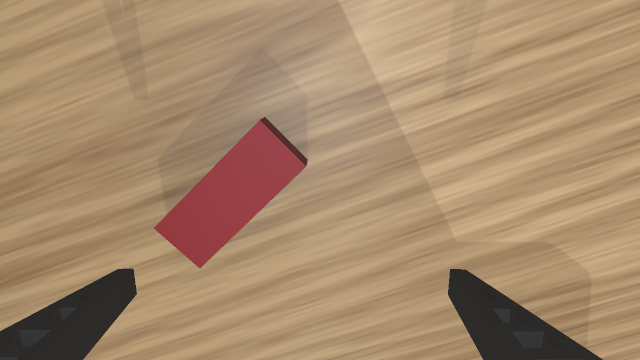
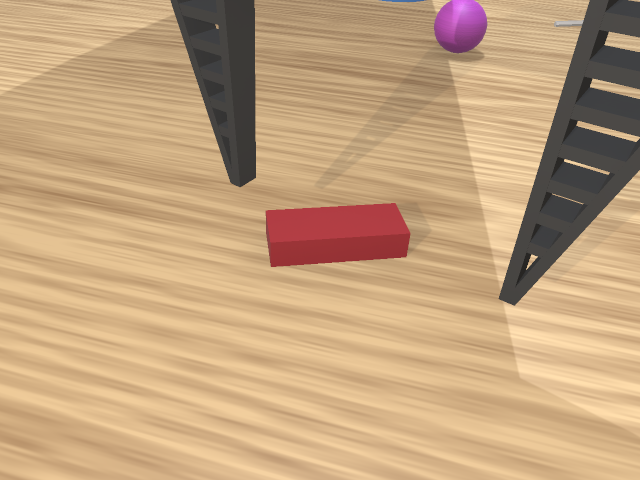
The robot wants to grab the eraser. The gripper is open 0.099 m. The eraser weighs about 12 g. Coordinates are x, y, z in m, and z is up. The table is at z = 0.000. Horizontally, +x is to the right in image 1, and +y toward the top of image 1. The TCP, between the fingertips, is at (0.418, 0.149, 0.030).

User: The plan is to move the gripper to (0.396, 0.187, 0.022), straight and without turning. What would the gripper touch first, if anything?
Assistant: Nothing

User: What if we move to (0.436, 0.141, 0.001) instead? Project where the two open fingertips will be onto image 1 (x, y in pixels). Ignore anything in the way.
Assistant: (216, 261) and (468, 262)
